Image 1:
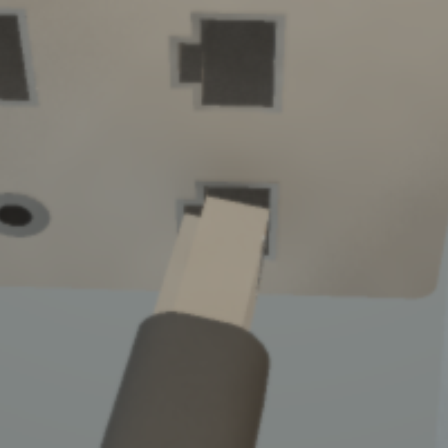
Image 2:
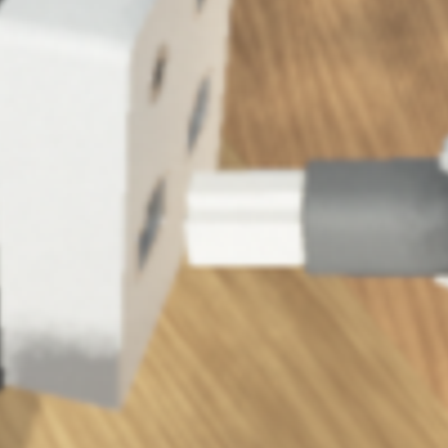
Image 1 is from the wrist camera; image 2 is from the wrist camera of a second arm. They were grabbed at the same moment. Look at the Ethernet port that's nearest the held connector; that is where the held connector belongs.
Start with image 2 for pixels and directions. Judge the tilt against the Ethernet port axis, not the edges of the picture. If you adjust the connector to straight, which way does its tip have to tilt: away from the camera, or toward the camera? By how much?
Toward the camera, 2.4 degrees
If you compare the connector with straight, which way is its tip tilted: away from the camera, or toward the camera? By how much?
Away from the camera, 2.4 degrees
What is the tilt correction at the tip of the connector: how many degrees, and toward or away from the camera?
2.4° toward the camera
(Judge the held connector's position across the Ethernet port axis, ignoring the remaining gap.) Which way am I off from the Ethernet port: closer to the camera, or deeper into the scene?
Deeper into the scene.
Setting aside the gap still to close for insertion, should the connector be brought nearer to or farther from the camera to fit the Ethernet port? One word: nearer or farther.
nearer
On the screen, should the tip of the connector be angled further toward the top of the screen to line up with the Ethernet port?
Yes
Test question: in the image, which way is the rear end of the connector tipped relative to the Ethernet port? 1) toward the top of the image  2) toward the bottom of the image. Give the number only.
1
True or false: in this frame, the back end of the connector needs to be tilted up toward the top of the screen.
False
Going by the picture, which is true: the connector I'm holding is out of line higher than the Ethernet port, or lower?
higher
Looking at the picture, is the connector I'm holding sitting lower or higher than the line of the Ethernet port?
higher
